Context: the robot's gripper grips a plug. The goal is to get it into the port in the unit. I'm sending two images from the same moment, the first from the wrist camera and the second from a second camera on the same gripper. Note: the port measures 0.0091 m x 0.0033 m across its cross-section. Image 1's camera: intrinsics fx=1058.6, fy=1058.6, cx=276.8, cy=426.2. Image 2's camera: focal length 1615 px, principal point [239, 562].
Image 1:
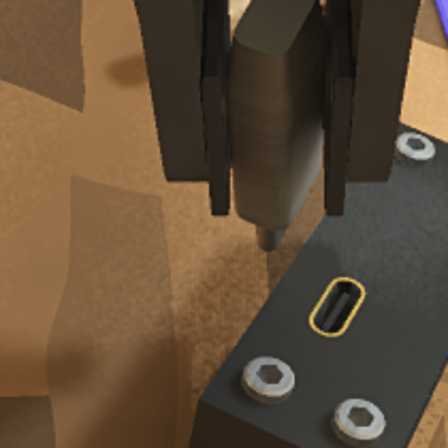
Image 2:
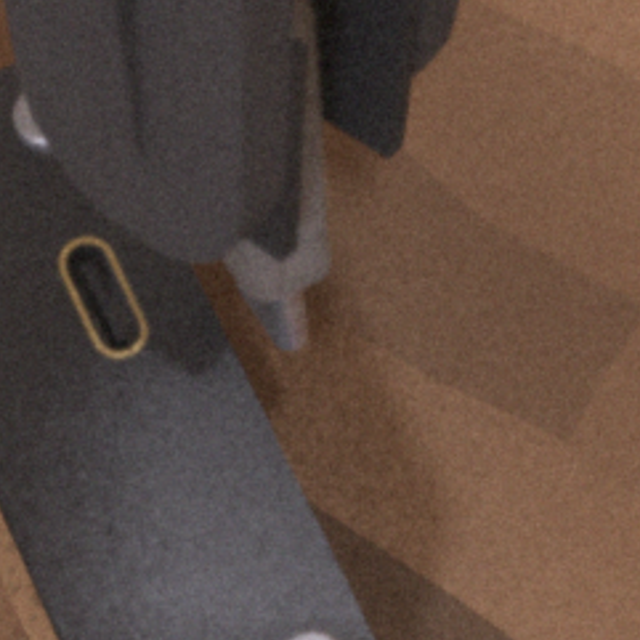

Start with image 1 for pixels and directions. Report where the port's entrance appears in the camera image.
[337, 306]
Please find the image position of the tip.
[278, 222]
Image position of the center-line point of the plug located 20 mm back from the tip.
[277, 112]
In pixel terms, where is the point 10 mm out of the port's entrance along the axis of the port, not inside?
[360, 237]
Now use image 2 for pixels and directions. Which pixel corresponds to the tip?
[273, 313]
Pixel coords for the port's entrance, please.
[103, 297]
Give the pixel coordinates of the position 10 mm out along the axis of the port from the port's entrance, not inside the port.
[93, 240]
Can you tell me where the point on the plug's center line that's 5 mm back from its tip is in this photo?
[267, 264]
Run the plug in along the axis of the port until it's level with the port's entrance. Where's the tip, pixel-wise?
[272, 321]
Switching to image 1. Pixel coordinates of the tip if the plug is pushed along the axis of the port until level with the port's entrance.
[276, 232]
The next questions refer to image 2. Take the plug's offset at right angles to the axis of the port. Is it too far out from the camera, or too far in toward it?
Too far in toward the camera, 2.3 mm.
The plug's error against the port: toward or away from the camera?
Toward
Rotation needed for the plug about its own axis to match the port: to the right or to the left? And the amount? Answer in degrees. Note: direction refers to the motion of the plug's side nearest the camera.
1° left
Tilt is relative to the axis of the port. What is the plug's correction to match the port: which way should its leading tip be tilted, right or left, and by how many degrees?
Left, 6 degrees
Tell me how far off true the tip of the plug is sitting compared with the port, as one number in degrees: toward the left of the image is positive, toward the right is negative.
-6°
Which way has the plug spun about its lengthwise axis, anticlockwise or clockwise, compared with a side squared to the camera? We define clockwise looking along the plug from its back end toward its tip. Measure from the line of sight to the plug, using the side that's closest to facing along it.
anticlockwise
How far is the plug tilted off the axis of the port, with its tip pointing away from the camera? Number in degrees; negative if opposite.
-21
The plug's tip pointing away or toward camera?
toward
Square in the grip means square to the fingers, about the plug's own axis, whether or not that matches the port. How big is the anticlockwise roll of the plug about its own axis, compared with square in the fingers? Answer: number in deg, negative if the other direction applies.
-25
